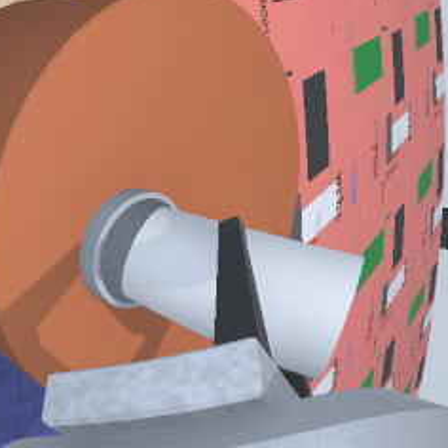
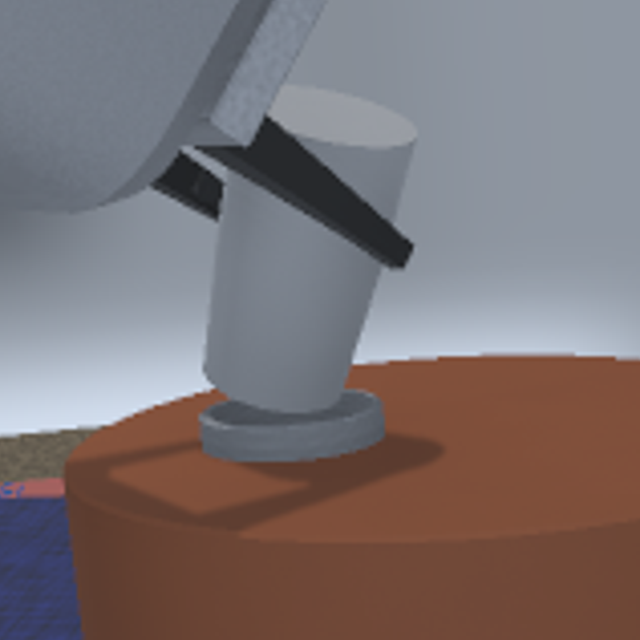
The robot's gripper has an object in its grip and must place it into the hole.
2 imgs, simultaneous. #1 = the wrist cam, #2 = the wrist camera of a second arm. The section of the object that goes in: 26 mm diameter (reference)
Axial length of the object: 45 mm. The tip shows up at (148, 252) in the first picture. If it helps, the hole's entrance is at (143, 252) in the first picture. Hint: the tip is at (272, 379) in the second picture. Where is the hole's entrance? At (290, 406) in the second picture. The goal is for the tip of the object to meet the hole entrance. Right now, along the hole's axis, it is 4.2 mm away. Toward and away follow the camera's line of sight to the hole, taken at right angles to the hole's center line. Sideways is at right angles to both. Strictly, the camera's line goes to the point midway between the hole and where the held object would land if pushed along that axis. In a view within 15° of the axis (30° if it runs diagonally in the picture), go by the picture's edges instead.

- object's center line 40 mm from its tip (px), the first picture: (320, 312)
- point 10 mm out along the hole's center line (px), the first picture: (175, 263)
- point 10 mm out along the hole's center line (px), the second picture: (285, 345)
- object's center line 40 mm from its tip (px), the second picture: (321, 145)
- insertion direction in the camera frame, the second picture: [0.09, 0.95, 0.31]
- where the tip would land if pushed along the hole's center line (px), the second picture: (274, 405)
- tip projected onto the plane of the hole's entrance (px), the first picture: (135, 247)
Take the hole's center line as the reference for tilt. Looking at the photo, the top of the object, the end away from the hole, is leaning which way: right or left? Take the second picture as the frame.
right
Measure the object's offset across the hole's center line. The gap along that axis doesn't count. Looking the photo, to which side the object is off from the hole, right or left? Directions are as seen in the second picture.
Left
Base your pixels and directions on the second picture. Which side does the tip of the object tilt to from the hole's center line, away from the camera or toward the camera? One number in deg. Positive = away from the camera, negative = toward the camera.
15
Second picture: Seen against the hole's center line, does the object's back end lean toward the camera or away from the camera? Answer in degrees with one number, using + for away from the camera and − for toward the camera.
-15
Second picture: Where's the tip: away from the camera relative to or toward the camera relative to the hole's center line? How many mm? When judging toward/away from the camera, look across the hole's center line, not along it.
away, 2.2 mm
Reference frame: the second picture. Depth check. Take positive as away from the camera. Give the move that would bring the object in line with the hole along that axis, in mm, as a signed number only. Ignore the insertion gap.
-2.2
